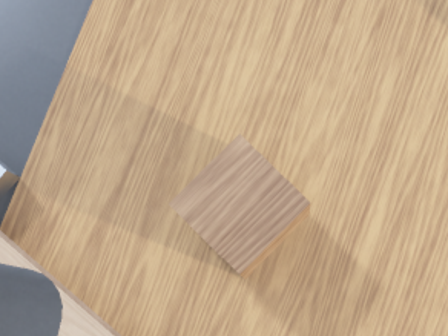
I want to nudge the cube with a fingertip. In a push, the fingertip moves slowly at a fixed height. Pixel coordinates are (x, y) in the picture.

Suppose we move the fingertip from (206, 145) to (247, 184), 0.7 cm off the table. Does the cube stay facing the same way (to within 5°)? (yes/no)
no
